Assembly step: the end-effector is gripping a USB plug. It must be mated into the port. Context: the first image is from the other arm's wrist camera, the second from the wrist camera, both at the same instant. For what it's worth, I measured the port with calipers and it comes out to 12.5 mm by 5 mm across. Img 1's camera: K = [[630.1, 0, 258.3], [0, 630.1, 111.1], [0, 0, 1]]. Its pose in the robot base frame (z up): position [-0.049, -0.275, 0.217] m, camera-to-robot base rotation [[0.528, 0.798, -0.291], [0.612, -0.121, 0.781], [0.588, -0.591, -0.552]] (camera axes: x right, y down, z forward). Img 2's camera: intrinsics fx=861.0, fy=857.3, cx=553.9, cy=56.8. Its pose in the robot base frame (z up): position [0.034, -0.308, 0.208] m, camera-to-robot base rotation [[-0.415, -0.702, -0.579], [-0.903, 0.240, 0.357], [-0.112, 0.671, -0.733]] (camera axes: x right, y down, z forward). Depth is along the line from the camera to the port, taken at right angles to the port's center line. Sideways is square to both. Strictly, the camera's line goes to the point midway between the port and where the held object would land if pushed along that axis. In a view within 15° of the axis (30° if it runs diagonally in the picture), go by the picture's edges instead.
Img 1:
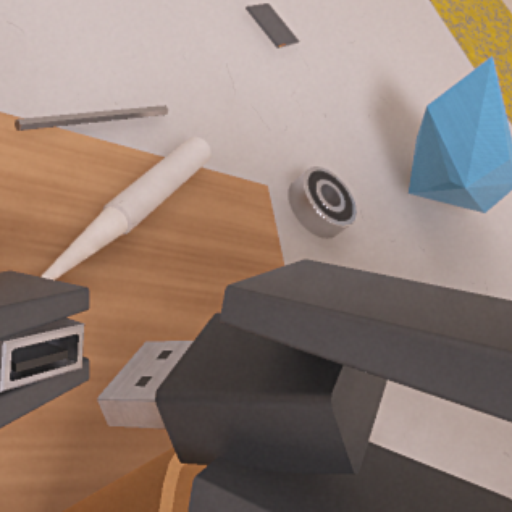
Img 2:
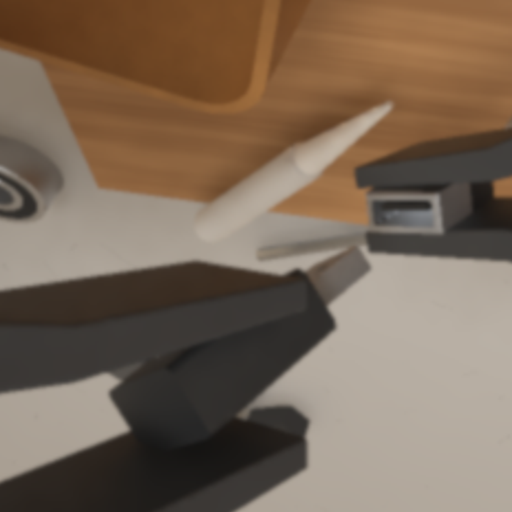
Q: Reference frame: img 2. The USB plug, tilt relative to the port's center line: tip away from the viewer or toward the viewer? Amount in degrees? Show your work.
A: If it were straight, the USB plug would be seen about 39° from end-on
It's seen about 53° from end-on
Its back end leans 53 - 39 = 14° away from the viewer, so its tip points toward the viewer
=> 14 degrees toward
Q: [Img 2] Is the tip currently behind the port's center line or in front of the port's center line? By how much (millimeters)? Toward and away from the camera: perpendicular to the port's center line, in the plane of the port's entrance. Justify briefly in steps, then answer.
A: Img 2: tip at (343,266), port at (402,213)
Img 1: tip at (127,381), port at (46,356)
Let g be the gap along the axis, d the offset away from img 2's camera, and s the offset downward in img 2
s ≈ 2.4 mm
In img 2 it looks 11.9 mm out along the axis: 0.57 g + 0.82 d - 0.01 s = 11.9
In img 1 it looks -0.9 mm across the axis (down is positive): -0.84 d - 0.54 s = -0.9
Solving: g = 21.6 mm, d = -0.5 mm
=> 0.5 mm in front
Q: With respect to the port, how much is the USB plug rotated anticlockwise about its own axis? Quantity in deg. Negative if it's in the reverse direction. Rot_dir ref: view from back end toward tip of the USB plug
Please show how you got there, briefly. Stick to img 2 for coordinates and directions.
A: Across its tip, its midline runs from (335,254) to (350,278)
Matched to the port, that would run from (339,253) to (346,278)
So it's rolled about 24° anticlockwise
=> 24
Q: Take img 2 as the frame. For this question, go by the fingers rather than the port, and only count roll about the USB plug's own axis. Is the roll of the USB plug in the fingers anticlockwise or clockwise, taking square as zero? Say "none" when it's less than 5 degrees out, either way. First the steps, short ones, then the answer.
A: Across its tip, its midline runs from (335,254) to (350,278)
Square in the fingers, that would run from (339,253) to (346,278)
So it's rolled about 24° anticlockwise
=> anticlockwise
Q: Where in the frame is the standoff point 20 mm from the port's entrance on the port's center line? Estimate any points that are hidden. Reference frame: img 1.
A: (126,388)
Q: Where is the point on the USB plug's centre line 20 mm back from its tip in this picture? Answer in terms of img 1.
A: (250,383)
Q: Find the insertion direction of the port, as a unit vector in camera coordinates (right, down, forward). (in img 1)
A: [-0.79, 0.01, 0.62]
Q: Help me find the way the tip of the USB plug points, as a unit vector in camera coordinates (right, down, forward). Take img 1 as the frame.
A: [-0.87, 0.19, 0.46]
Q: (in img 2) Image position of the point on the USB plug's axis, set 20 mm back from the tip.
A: (247,342)
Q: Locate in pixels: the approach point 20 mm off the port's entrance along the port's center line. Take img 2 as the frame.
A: (339,250)
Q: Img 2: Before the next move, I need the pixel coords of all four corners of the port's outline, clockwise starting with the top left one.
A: (371,199), (431,200), (434,227), (374,226)
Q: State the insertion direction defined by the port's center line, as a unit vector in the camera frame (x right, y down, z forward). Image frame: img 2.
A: [0.34, -0.13, 0.93]
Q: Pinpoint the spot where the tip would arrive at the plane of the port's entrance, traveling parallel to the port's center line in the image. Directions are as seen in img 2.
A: (410,223)
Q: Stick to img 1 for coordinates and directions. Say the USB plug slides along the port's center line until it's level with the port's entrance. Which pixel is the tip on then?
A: (38,346)
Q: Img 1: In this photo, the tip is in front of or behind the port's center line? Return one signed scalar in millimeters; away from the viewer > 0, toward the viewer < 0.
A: -2.3
